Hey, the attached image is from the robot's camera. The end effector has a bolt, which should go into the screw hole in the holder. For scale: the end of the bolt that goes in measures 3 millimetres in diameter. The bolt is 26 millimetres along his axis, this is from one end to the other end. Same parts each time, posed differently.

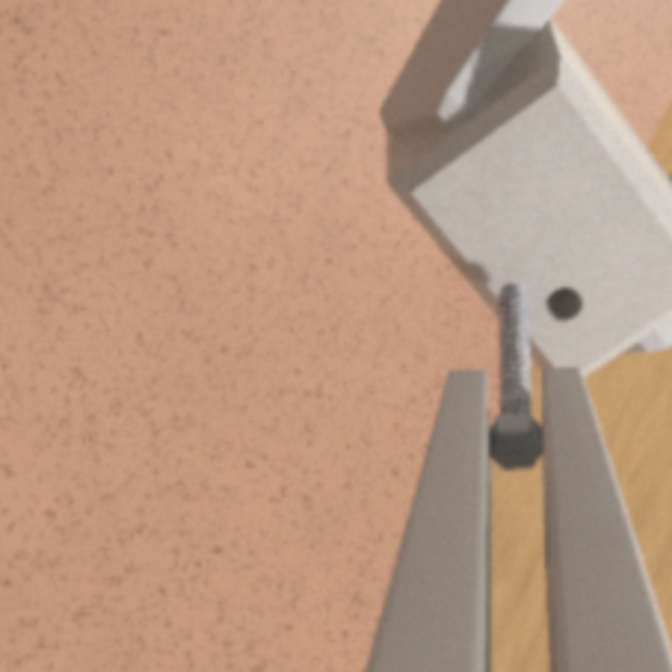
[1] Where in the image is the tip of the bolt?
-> [513, 293]
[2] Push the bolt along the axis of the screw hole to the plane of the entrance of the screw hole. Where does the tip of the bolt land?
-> [511, 281]
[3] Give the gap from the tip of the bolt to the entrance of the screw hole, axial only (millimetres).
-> 3

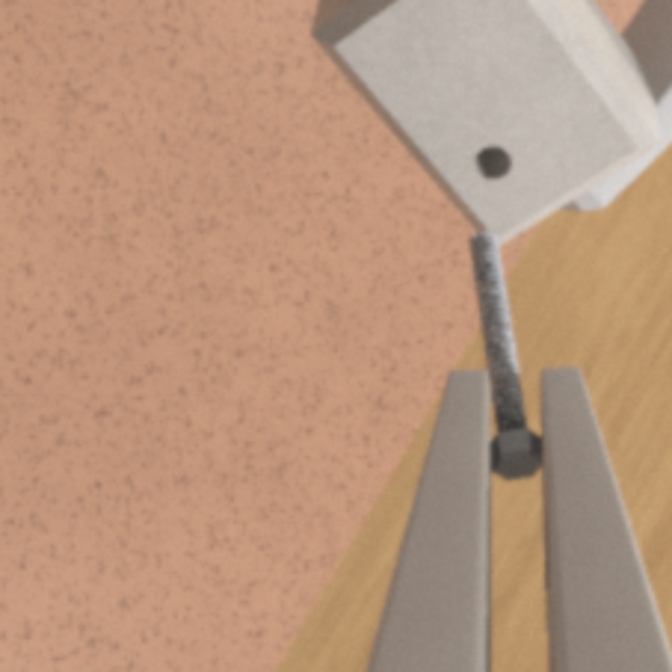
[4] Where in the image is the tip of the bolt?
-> [483, 240]
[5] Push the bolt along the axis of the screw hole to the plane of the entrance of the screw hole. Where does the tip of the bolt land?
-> [483, 184]
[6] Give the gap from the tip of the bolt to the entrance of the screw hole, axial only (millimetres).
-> 11

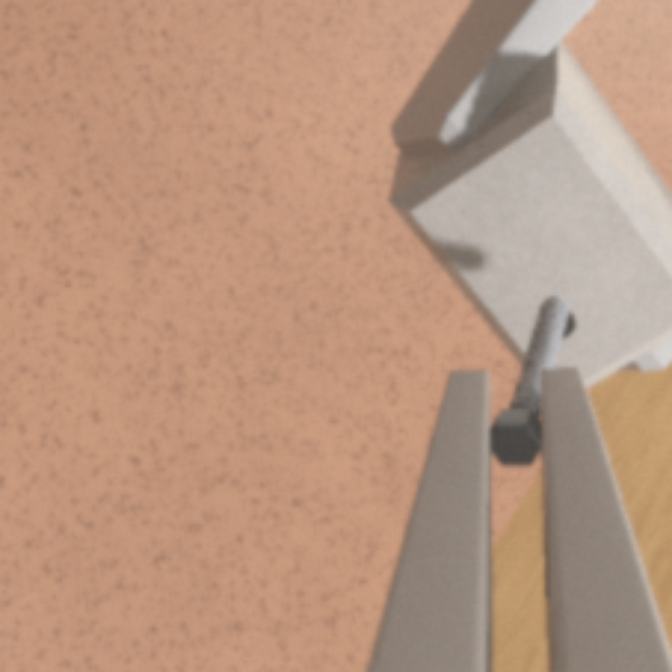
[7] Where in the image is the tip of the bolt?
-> [555, 308]
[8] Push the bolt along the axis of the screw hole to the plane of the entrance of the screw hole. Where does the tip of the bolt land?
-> [555, 278]
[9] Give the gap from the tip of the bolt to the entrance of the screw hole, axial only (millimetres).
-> 7
